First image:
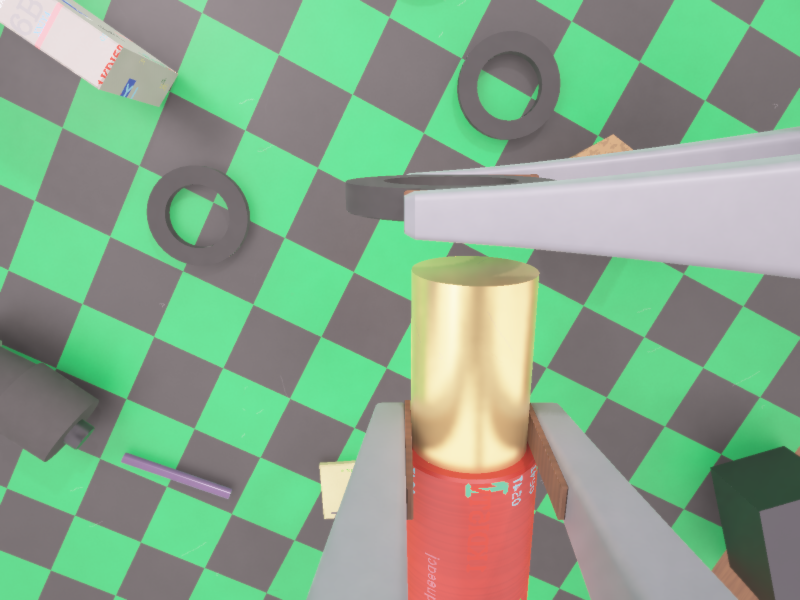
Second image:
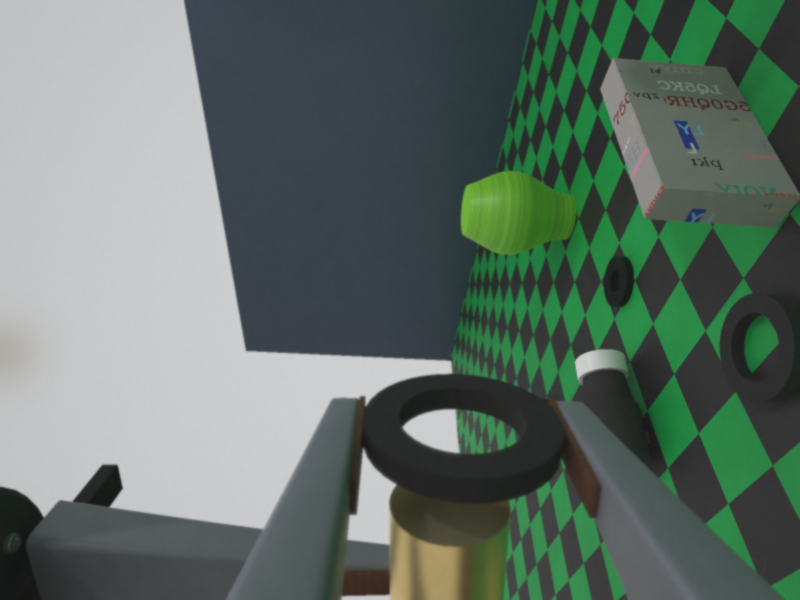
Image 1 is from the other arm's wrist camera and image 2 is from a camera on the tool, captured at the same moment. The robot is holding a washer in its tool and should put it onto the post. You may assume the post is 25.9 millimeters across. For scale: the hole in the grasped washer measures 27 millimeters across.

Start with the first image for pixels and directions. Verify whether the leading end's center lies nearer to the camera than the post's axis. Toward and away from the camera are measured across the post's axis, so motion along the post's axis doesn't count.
No

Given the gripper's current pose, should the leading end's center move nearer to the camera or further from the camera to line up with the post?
Nearer

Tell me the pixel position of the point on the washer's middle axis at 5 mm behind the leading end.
[450, 183]

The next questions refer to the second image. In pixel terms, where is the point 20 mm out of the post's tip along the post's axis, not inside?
[452, 421]

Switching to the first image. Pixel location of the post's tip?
[474, 269]

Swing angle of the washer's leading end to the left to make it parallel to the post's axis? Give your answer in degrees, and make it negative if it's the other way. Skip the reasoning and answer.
0.4

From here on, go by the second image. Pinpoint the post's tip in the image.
[449, 502]

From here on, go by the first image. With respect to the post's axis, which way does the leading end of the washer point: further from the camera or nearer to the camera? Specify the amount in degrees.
Nearer, 1.2 deg

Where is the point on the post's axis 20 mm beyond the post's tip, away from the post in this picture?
[478, 170]

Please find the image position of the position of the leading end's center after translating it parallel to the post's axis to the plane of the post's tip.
[448, 266]

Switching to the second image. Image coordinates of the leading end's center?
[460, 440]

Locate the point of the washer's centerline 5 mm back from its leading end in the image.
[461, 420]

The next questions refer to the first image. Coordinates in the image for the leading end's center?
[450, 208]

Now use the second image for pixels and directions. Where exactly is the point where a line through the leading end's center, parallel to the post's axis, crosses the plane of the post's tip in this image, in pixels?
[458, 487]

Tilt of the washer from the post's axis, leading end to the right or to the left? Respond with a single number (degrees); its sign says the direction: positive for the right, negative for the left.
-1.2

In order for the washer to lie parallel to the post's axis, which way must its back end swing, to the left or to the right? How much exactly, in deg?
Left, 1.2 deg

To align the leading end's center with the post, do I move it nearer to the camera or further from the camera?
Nearer

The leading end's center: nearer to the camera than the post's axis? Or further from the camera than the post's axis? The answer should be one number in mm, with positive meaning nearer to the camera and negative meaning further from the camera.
-5
